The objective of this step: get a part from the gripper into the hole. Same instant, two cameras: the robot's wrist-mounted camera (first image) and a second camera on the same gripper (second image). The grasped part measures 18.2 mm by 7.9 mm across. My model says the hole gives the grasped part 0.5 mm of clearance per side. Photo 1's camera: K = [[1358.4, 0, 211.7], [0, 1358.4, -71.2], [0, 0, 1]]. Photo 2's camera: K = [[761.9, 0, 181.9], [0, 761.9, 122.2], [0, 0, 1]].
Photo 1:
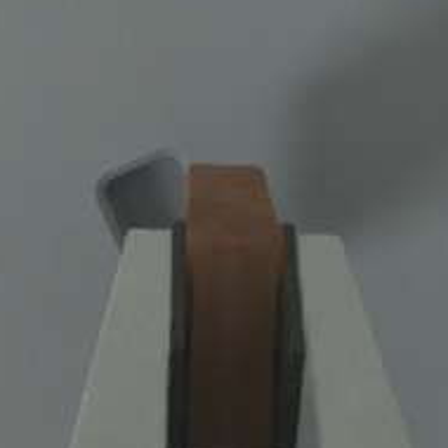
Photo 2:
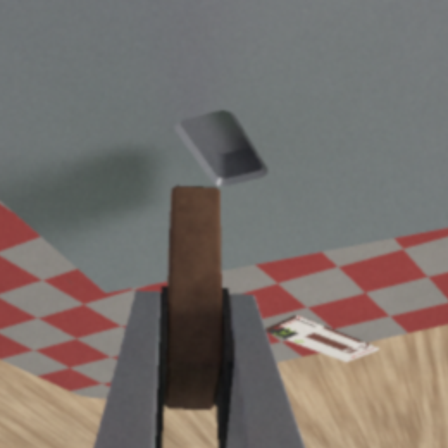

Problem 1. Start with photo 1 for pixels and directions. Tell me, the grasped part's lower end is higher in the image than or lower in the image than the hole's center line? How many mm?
2.5 mm higher
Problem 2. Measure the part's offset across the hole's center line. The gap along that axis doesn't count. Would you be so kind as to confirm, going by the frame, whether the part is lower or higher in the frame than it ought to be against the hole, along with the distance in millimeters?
Higher, 2.5 mm
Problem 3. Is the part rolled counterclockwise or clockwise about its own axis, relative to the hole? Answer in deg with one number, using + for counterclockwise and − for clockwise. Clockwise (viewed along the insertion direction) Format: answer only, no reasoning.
-26
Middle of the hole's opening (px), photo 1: [172, 248]
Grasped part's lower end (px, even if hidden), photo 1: [222, 252]
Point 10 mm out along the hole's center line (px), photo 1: [171, 273]
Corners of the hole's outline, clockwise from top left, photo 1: [99, 185], [174, 152], [245, 311], [171, 344]
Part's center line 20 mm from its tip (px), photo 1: [228, 312]
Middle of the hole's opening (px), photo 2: [223, 150]
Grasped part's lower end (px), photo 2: [193, 214]
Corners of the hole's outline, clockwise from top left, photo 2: [177, 125], [227, 112], [265, 173], [219, 184]
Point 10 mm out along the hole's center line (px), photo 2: [224, 198]
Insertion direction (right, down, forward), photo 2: [0.02, -0.78, 0.62]
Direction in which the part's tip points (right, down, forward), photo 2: [0.02, -0.78, 0.62]
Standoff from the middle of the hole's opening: 11.6 mm
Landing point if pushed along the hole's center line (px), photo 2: [193, 158]
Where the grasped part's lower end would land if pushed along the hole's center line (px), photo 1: [219, 225]
